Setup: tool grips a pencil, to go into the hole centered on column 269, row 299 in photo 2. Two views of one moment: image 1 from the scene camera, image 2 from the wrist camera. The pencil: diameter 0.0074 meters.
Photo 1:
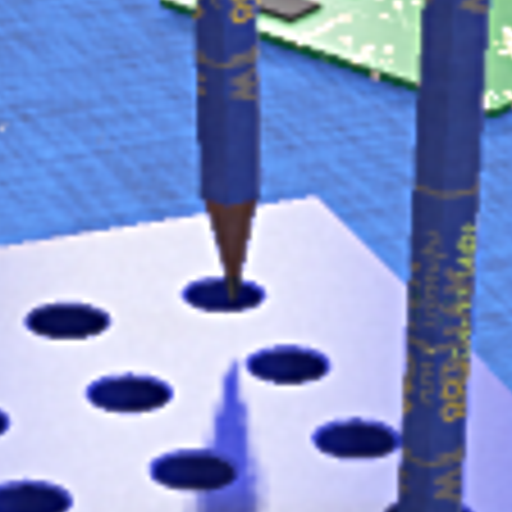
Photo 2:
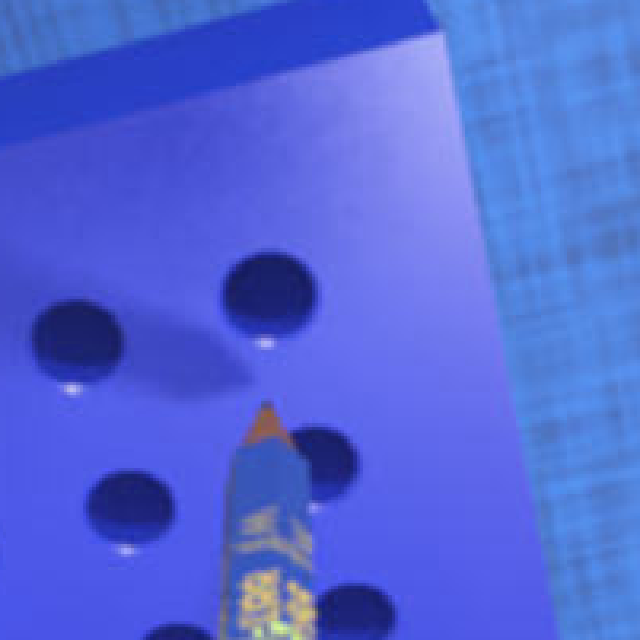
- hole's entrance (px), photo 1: (223, 294)
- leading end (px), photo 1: (233, 299)
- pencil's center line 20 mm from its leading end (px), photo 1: (229, 135)
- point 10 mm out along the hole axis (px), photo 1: (226, 214)
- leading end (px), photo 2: (267, 403)
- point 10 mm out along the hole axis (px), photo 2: (275, 344)
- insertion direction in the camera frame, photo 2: [-0.01, -0.49, 0.87]
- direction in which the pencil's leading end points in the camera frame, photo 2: [0.05, -0.49, 0.87]
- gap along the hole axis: 0.37 cm
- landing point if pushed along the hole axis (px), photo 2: (265, 385)
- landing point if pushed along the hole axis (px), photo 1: (232, 330)
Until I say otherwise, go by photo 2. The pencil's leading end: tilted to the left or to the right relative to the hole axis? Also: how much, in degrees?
3° right
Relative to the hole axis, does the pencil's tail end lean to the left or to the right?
left
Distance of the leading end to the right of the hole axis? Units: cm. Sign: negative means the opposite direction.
-0.14
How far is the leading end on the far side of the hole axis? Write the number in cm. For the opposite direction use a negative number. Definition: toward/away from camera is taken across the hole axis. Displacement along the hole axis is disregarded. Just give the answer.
0.86
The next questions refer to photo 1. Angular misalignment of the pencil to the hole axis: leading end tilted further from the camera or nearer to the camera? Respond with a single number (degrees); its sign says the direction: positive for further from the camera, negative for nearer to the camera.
1
